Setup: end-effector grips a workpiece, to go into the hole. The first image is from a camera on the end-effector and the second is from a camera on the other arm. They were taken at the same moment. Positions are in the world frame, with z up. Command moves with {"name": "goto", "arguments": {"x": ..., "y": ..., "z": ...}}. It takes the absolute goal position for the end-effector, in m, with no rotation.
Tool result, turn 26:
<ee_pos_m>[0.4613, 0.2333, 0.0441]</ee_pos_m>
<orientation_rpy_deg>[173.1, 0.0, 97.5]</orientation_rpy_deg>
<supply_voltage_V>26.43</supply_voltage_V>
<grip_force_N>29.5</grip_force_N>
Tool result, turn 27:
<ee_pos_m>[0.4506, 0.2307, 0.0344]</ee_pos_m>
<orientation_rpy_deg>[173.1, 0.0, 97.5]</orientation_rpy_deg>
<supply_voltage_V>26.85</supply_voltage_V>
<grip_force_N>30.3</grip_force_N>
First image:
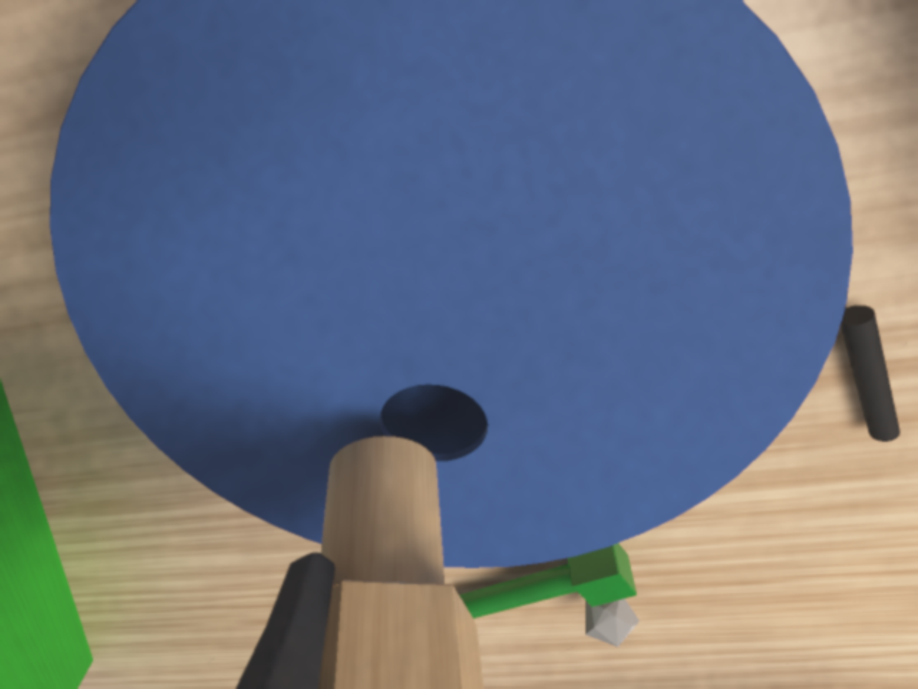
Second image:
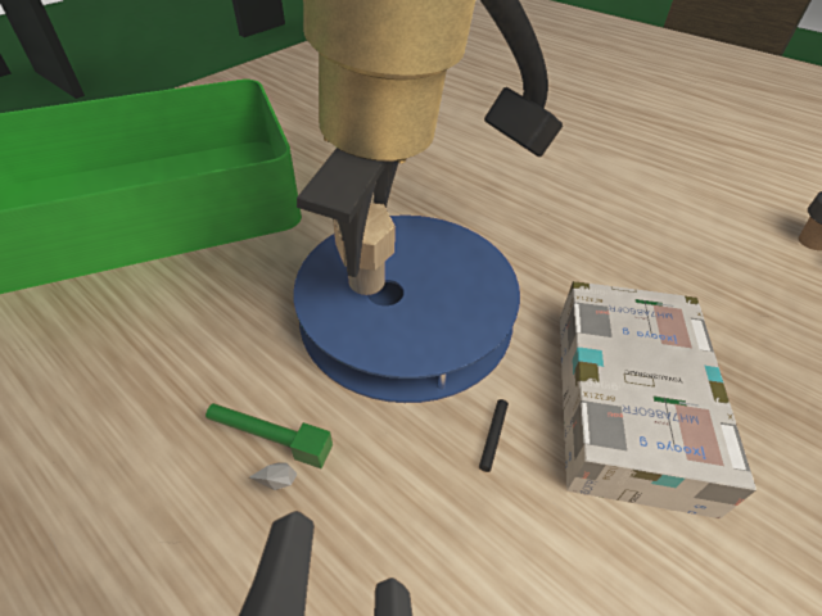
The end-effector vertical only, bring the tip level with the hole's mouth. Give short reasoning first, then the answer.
Now at [0.4506, 0.2307, 0.0344]
Move by [0.0000, 0.0000, -0.0073]
x: 0.4506 + 0.0000 = 0.4506
y: 0.2307 + 0.0000 = 0.2307
z: 0.0344 - 0.0073 = 0.0271
So: {"name": "goto", "arguments": {"x": 0.4506, "y": 0.2307, "z": 0.0271}}

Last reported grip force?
30.3 N

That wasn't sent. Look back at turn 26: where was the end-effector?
[0.4613, 0.2333, 0.0441]
